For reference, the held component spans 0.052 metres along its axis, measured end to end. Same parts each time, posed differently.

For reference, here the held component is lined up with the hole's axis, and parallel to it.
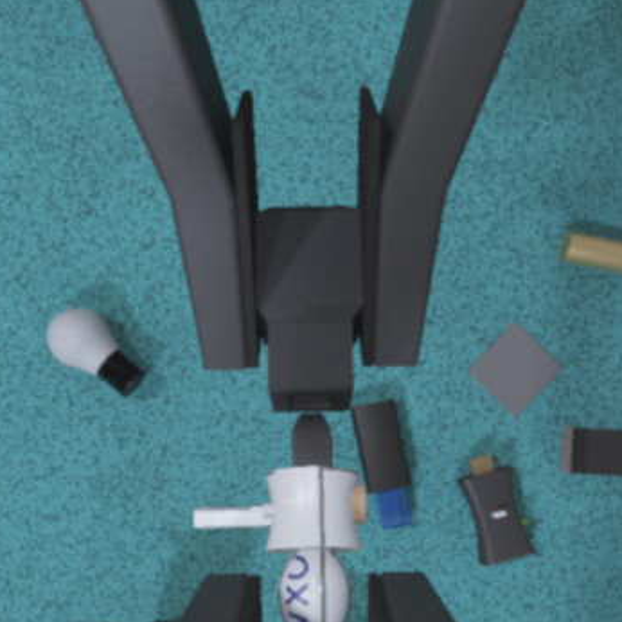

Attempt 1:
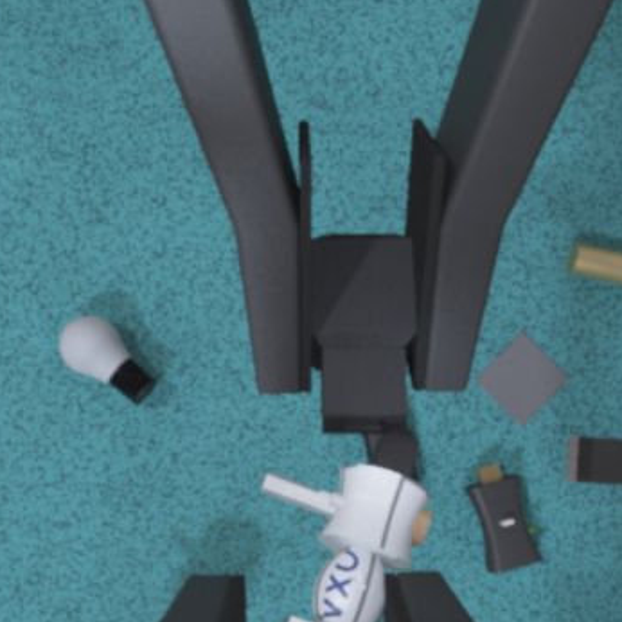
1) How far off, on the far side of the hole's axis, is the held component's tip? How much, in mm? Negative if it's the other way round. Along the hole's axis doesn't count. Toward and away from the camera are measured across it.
1.3
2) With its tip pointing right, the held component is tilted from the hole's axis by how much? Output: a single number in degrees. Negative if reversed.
19
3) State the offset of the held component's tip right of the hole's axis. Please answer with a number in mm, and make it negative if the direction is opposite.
5.6
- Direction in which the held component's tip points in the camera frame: [0.32, -0.89, 0.33]

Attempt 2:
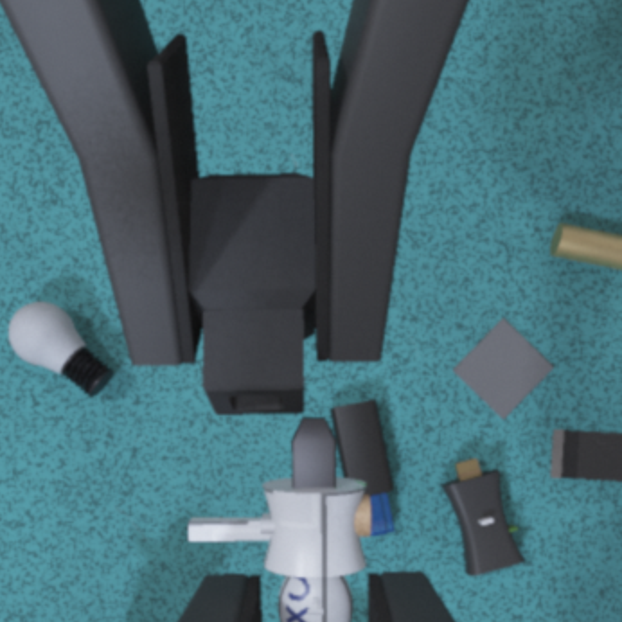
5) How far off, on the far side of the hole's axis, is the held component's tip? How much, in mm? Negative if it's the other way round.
4.9
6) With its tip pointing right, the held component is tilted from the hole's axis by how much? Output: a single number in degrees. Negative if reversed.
0
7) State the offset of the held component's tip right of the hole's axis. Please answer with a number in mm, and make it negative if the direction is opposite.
7.1
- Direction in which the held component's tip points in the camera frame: [-0.01, -0.99, -0.11]

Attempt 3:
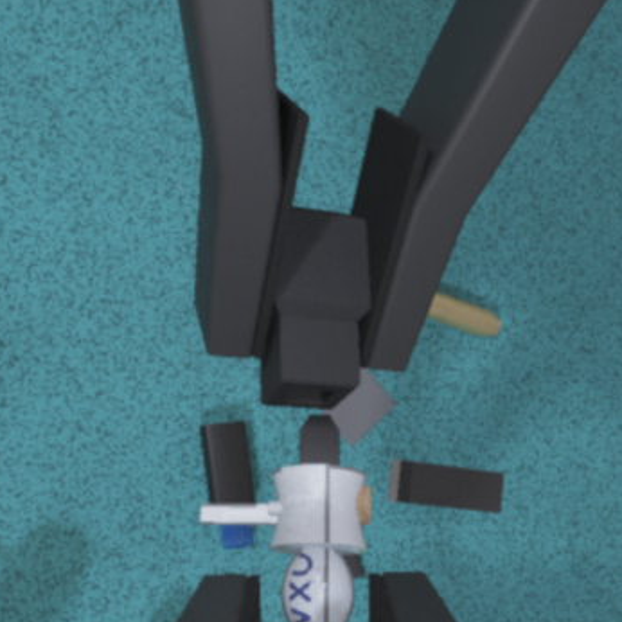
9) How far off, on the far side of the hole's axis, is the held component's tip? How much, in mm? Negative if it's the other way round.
-0.2
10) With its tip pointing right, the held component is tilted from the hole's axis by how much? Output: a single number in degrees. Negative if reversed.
3
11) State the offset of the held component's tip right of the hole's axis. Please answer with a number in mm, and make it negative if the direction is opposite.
1.4
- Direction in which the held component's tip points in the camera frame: [0.02, -0.96, 0.28]

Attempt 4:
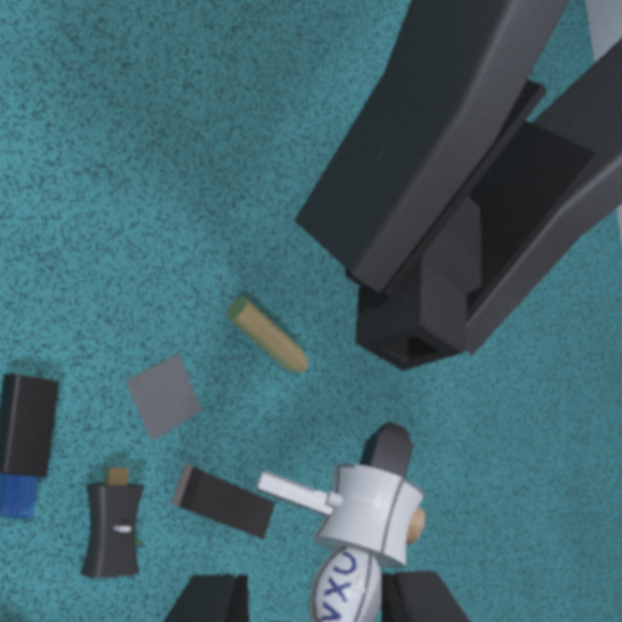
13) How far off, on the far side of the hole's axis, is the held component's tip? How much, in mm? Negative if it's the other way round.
1.5
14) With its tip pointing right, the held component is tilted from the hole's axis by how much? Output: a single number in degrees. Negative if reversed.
13
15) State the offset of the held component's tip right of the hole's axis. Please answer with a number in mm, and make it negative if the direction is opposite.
-2.0
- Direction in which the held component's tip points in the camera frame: [0.30, -0.91, 0.29]

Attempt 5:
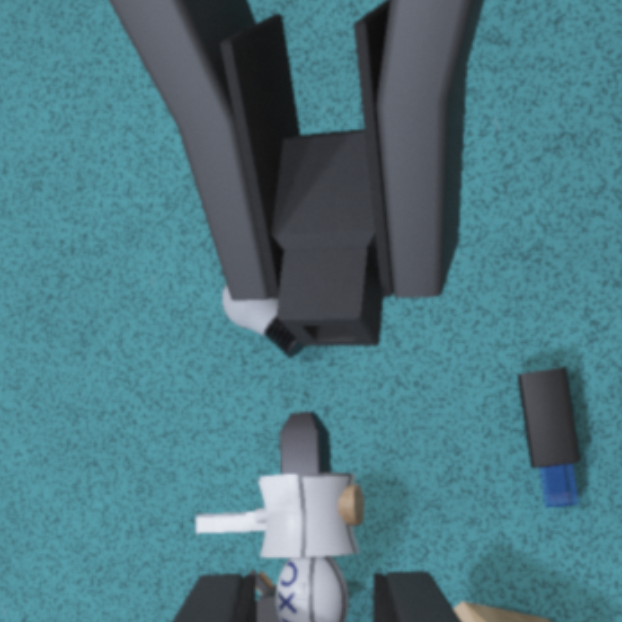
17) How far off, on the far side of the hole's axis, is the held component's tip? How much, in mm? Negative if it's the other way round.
0.4
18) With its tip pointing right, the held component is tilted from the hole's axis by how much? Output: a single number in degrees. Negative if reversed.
-9
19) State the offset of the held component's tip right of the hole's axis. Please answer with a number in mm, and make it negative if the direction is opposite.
-2.3
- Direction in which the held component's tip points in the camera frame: [-0.04, -0.99, 0.10]

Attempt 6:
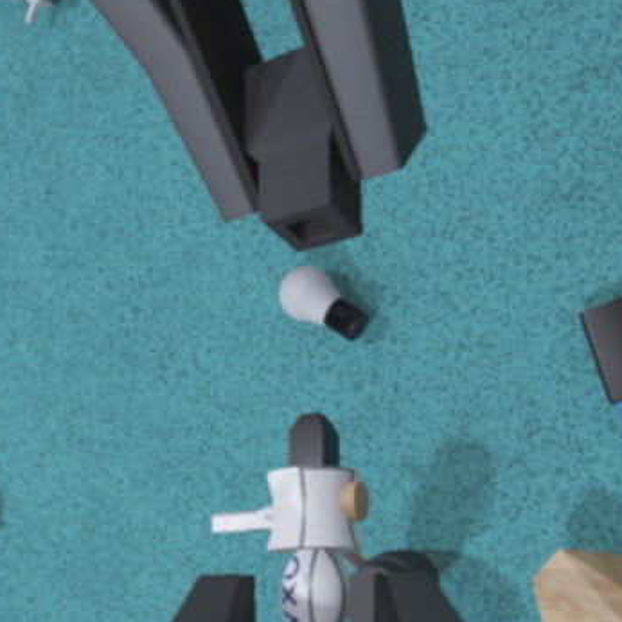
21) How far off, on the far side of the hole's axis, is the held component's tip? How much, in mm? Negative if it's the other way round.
0.1
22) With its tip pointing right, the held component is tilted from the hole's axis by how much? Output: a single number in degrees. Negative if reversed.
0
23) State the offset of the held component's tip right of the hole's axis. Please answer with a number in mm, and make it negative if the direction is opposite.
-0.2
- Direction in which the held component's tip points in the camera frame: [0.00, -0.97, 0.23]

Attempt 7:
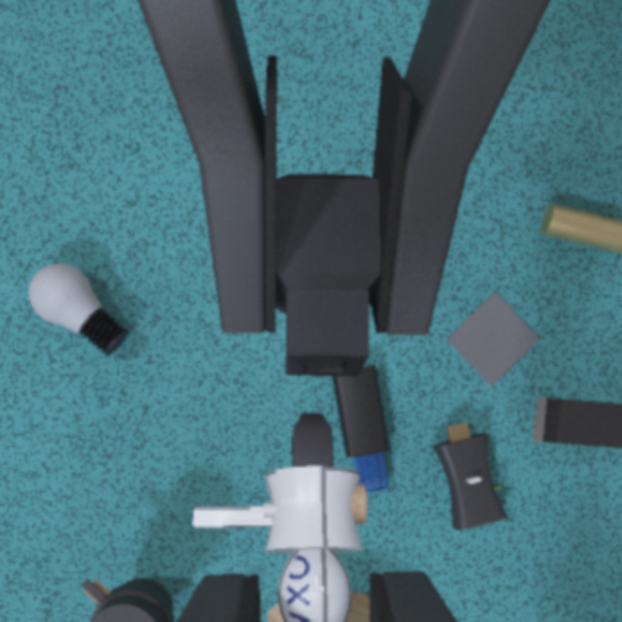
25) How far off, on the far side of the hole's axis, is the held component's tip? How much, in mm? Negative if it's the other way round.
-2.6
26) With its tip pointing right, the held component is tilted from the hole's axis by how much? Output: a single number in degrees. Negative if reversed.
-1
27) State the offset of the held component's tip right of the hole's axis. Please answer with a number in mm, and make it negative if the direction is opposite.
-2.1
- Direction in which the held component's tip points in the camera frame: [-0.01, -0.97, 0.23]
